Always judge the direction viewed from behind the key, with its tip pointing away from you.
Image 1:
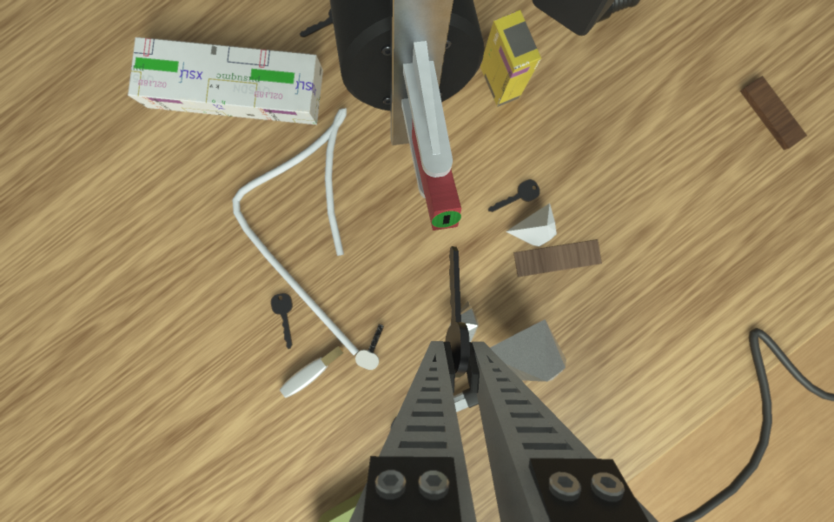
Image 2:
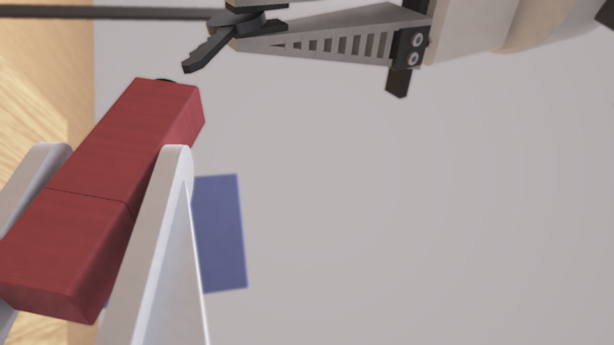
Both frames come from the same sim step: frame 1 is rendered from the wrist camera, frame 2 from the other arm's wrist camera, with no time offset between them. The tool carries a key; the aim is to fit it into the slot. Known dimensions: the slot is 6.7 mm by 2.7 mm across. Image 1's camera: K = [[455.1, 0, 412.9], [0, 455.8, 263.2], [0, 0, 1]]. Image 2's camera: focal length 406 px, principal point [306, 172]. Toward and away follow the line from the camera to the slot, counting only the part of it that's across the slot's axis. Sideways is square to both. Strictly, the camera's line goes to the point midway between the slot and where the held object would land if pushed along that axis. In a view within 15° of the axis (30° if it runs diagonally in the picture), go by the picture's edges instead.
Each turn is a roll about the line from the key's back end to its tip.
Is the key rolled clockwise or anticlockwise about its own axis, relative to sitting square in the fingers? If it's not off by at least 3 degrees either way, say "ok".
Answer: clockwise
